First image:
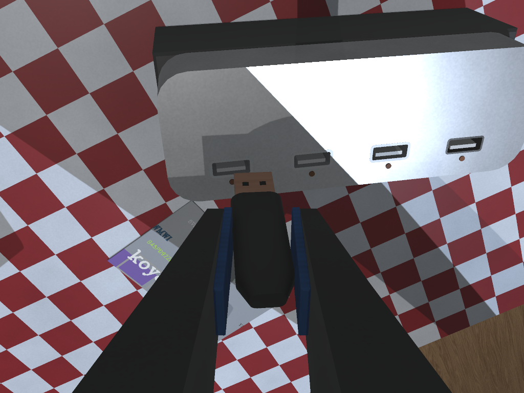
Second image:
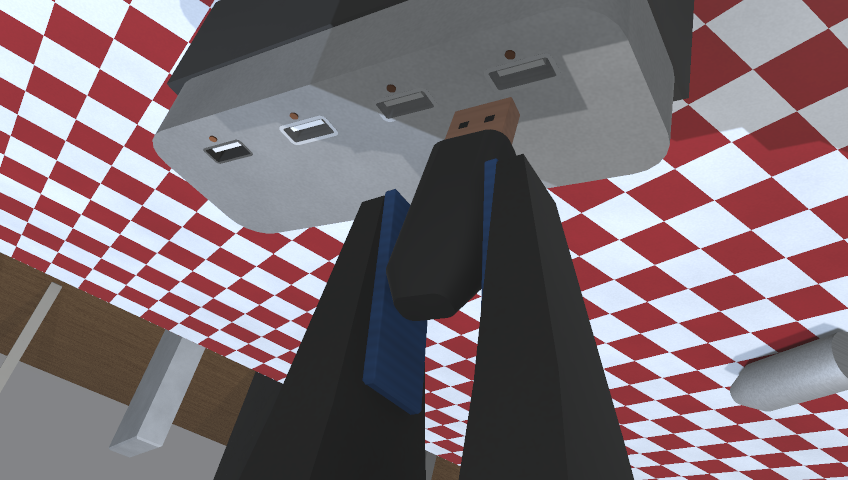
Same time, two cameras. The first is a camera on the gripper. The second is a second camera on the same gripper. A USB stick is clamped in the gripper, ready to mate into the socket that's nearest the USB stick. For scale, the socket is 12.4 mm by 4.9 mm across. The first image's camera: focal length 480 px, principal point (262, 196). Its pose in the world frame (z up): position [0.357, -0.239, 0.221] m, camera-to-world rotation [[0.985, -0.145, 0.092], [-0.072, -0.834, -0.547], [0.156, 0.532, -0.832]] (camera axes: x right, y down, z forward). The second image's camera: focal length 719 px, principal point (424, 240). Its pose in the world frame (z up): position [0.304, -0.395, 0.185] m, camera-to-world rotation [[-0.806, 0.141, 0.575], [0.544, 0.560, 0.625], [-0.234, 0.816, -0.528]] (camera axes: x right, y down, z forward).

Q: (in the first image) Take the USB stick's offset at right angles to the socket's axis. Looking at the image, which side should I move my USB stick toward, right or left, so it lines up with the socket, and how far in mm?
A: Left, 6.0 mm

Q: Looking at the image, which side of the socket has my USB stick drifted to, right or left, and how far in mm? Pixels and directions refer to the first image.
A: Right, 6.0 mm

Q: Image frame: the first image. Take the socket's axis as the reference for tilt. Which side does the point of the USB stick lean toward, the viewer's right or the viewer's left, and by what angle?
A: The viewer's right, 5°

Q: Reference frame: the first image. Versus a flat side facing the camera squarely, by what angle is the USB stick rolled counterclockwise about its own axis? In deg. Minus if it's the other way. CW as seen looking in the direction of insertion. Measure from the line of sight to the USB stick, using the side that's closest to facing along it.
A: -6

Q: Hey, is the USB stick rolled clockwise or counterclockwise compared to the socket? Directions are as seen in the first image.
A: Clockwise

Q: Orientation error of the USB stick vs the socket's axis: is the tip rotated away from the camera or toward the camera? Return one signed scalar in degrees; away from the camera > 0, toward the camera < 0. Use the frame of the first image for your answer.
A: -8

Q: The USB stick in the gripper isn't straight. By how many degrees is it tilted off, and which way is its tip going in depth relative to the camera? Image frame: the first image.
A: 8°, tip toward the camera
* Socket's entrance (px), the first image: (231, 167)
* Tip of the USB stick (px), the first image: (252, 177)
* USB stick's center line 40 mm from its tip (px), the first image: (264, 276)
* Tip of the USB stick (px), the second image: (487, 113)
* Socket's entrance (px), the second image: (522, 74)
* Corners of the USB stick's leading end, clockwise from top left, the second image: (454, 111), (512, 95), (520, 115), (464, 129)
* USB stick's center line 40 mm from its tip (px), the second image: (436, 268)
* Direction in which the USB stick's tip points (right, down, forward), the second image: [0.25, -0.71, 0.65]
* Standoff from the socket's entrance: 8.2 mm
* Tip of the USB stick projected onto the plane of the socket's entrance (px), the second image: (495, 82)
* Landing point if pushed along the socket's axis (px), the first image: (249, 165)
